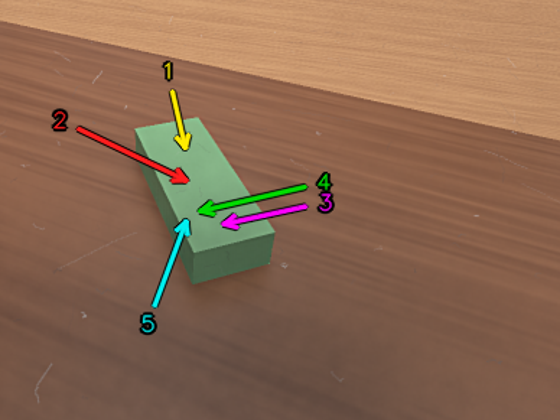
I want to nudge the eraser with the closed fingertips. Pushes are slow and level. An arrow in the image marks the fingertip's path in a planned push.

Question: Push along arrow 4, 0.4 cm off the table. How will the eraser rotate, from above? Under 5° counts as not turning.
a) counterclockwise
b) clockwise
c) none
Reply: b
